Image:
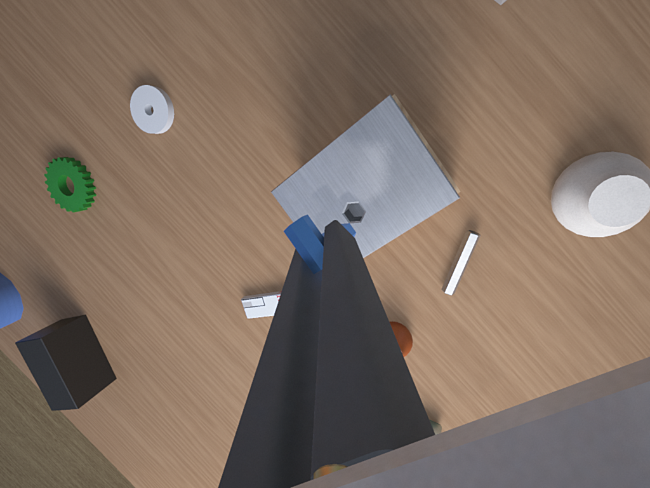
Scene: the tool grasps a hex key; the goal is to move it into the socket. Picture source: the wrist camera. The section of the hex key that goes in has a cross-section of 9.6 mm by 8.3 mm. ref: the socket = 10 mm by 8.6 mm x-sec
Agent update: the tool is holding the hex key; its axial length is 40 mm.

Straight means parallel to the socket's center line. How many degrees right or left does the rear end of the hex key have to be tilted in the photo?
3° right.
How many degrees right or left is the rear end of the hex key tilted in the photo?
3° left.
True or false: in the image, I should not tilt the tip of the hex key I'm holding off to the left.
False
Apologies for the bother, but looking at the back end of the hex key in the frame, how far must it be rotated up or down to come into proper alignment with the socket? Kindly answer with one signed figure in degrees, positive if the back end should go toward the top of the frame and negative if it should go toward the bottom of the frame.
-4°
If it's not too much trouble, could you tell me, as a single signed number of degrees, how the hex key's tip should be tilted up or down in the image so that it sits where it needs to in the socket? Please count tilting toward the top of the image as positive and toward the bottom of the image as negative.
+4°
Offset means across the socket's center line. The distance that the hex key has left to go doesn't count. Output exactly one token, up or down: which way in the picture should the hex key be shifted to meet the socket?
up
